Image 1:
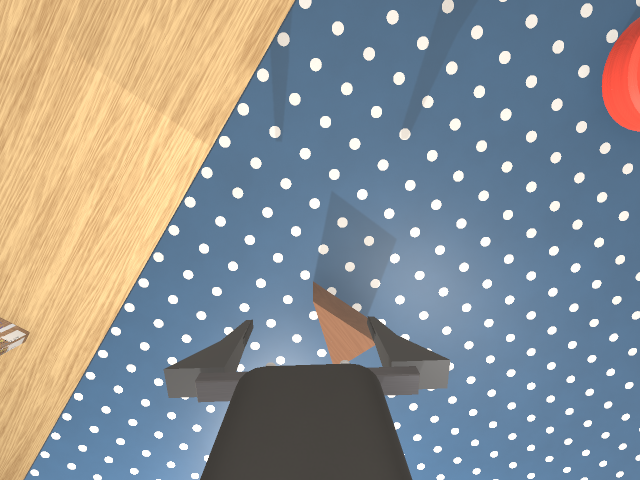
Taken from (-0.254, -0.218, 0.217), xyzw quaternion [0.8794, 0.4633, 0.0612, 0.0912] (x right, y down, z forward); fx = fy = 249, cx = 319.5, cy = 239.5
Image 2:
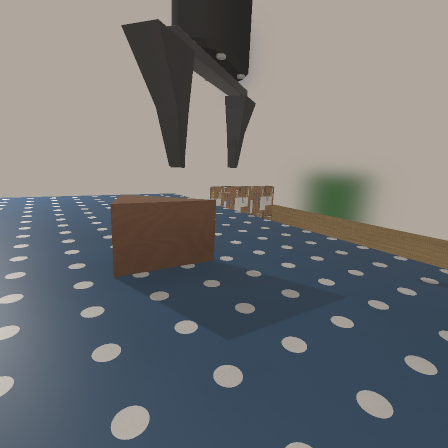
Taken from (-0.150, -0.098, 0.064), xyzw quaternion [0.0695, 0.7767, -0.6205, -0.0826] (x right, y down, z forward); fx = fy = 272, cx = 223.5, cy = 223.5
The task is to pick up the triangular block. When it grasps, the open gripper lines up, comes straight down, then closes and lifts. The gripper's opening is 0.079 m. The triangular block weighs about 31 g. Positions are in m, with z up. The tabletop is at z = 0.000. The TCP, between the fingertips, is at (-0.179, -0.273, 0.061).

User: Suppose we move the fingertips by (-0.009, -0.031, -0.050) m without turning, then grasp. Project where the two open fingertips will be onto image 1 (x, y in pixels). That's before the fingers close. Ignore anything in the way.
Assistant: (233, 303) and (321, 301)

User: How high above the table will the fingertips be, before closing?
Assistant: 0.011 m

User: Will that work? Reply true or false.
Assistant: false
